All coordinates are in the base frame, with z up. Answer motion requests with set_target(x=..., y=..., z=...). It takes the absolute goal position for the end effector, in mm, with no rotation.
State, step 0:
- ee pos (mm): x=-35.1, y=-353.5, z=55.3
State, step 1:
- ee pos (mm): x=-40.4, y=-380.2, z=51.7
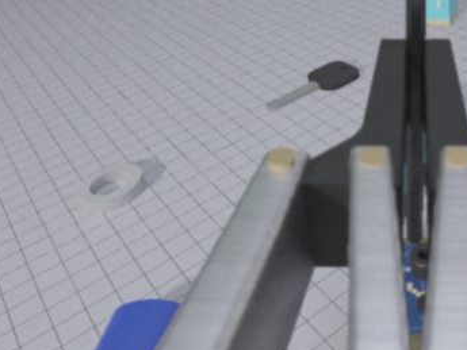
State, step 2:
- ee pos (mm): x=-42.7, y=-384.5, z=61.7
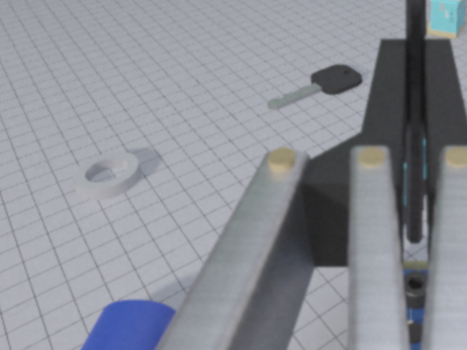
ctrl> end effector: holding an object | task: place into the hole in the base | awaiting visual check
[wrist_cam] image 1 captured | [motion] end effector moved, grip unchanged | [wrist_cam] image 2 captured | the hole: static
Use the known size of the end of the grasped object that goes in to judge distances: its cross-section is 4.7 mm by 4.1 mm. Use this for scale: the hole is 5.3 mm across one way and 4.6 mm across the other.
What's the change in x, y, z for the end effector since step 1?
x=-2.3, y=-4.3, z=10.0
